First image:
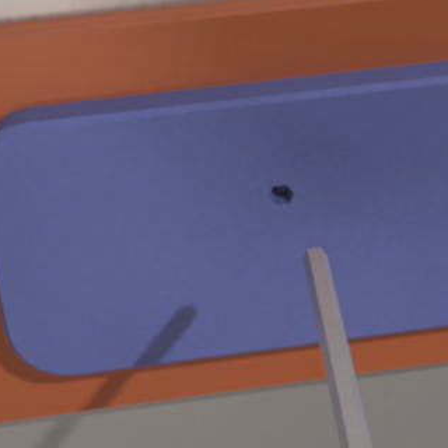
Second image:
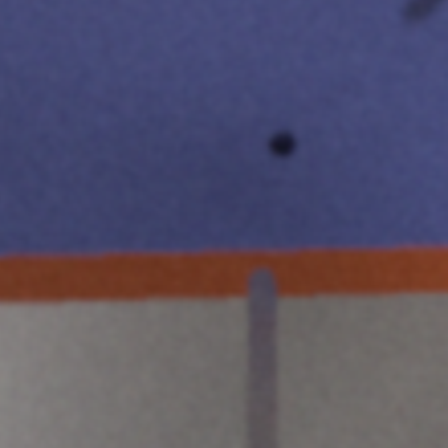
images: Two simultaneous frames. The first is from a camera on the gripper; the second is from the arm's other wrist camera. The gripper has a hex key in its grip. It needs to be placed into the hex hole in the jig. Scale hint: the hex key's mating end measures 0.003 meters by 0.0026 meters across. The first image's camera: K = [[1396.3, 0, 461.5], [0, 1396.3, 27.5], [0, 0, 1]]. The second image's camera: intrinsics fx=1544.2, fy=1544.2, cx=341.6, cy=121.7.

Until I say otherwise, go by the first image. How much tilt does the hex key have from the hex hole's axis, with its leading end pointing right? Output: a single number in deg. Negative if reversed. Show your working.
Leading end at (314, 256)
30 mm back along its center line: (344, 391)
If it were straight, that would be at (329, 411)
The difference has a component of 16.2 px right
At about 9.48 px/mm, that's 16.2 / 9.48 = 1.7 mm
Its tail end leans asin(1.7 / 30) = 3° that way, so its leading end points left
=> -3
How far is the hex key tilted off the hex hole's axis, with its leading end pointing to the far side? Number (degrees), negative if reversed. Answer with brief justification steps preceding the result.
Leading end at (314, 256)
30 mm back along its center line: (344, 391)
If it were straight, that would be at (329, 411)
The difference has a component of 17.5 px to the near side
At about 7.61 px/mm, that's 17.5 / 7.61 = 2.3 mm
Its tail end leans asin(2.3 / 30) = 4° that way, so its leading end points to the far side
=> 4
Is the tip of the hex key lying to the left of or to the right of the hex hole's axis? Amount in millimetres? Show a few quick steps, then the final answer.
Leading end at (314, 256), hex hole at (280, 195)
Gap along the axis ≈ 23.7 mm
Pushed straight in, it lands at (306, 165)
Its miss has a component of 27.7 px right
Scale that way ≈ 7.12 px/mm
Offset = 27.7 / 7.12 = 3.9 mm
=> right, 3.9 mm
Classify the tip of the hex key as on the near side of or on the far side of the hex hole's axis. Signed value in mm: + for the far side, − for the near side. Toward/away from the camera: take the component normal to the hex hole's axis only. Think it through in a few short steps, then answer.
The first image: leading end at (314, 256), hex hole at (280, 195)
The second image: leading end at (262, 278), hex hole at (283, 144)
Let g be the gap along the axis, d the offset away from the first image's camera, and s the offset to the right in the first image
s ≈ 3.9 mm
In the first image it looks 7.9 mm out along the axis: 0.5 g + 0.86 d - 0.02 s = 7.9
In the second image it looks 14.2 mm out along the axis: 0.46 g - 0.87 d - 0.18 s = 14.2
Solving: g = 23.8 mm, d = -4.6 mm
=> -4.6
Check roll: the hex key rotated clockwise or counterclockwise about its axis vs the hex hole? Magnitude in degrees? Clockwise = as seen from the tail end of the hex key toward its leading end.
0 deg
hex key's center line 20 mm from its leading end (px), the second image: (262, 397)
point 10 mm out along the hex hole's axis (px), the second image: (289, 183)
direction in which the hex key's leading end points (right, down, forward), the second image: [-0.05, -0.51, 0.86]
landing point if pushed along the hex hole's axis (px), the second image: (250, 177)
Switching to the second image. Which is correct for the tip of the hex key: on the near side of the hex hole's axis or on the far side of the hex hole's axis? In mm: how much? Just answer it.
far side, 3.8 mm
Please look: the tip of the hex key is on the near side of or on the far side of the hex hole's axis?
far side
